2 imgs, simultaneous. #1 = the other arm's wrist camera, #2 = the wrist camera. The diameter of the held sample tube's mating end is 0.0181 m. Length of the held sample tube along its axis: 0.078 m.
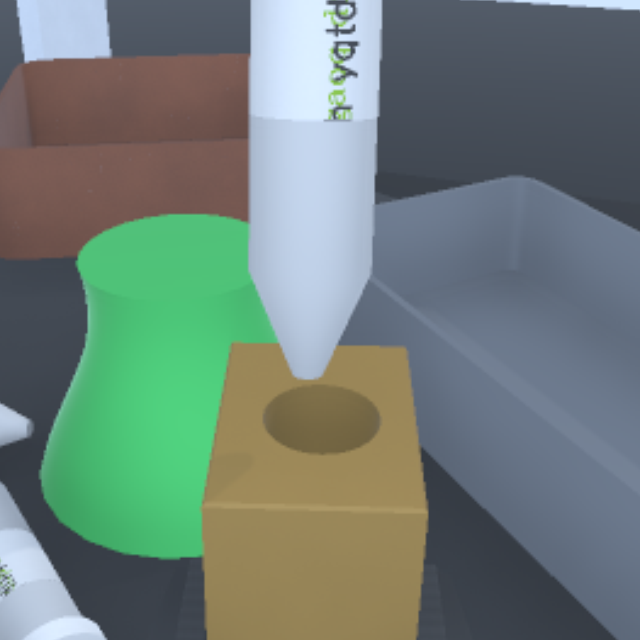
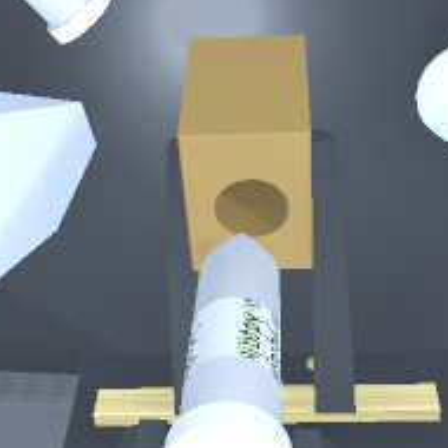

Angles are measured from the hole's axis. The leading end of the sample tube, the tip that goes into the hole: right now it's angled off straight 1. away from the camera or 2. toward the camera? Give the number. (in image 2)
1
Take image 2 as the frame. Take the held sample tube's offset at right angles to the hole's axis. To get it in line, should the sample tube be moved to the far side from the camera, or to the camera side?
To the camera side, 2.4 mm.
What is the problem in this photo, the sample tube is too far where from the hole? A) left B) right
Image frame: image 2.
A
